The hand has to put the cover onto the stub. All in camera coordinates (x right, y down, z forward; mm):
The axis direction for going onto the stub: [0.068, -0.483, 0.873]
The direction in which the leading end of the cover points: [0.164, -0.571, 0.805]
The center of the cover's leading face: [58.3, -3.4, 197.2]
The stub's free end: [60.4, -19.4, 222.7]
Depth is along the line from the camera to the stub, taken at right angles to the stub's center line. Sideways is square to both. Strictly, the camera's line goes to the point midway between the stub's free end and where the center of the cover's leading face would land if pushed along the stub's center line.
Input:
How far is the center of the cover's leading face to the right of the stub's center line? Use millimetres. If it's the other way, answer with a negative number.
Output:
-0.9
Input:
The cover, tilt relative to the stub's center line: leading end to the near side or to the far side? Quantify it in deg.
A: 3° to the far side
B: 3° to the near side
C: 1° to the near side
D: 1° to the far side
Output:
B
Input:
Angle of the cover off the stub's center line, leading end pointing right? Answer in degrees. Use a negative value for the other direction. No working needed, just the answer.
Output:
8
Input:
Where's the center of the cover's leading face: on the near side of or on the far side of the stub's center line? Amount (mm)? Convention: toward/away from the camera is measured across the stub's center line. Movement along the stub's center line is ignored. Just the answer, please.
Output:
1.5 mm to the far side
